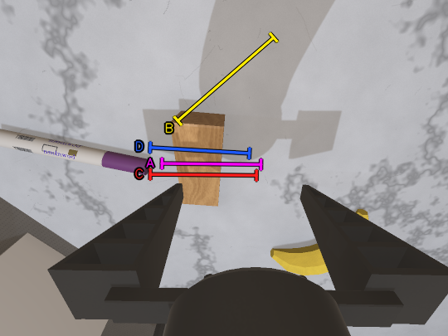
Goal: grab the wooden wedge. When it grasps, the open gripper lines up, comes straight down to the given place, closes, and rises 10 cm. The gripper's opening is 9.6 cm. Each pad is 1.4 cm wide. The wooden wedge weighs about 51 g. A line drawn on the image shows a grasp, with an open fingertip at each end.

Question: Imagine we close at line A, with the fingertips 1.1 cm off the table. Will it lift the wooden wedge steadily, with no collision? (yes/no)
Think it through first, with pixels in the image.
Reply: Open fingertips: (161, 163) and (261, 164)
Way in: clear.
The fingers overlap it by 1.3 cm from their tips.
Width at the pads: 4.0 cm
Once gripped, the pads press on it head-on.
Weight: about 51 g
Center of mass: (200, 155), 1.0 cm horizontally from the middle of where it's gripped
The pads can hold that.
Answer: yes
